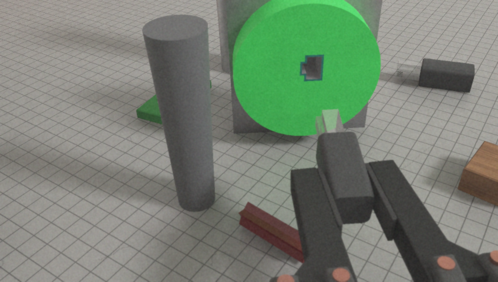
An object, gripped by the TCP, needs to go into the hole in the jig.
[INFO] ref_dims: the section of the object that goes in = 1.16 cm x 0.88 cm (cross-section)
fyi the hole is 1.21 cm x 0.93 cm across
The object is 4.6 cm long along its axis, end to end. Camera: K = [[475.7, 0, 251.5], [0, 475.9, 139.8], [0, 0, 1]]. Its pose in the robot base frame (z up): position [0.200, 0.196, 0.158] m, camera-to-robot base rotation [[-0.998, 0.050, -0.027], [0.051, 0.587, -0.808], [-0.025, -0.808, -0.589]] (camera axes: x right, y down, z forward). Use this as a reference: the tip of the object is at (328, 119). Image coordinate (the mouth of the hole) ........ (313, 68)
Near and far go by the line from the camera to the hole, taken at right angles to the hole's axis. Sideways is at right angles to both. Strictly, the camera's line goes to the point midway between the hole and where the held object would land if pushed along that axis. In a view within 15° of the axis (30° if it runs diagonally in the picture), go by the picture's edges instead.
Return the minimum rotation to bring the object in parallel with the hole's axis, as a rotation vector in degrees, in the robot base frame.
[9, 0, 0]

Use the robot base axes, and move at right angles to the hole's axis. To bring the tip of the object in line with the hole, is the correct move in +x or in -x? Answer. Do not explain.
-x

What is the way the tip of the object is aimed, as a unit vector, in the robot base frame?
[0.00, -0.99, 0.16]
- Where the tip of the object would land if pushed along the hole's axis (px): (312, 69)
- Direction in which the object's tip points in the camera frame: [-0.06, -0.71, 0.70]

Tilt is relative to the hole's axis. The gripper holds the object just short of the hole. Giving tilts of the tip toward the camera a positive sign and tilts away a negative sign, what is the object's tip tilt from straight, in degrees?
+9°

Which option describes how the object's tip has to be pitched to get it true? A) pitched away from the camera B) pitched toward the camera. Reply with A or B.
A

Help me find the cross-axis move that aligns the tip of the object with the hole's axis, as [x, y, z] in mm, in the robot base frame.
[-0.8, 0.0, 0.4]
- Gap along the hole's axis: 4.5 cm
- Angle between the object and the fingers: 11°

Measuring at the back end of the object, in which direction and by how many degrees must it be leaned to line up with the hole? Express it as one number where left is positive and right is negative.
-3°

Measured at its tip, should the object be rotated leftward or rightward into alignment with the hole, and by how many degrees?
Leftward, 3°

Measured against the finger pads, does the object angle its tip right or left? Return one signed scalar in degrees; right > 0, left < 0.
3
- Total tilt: 9°
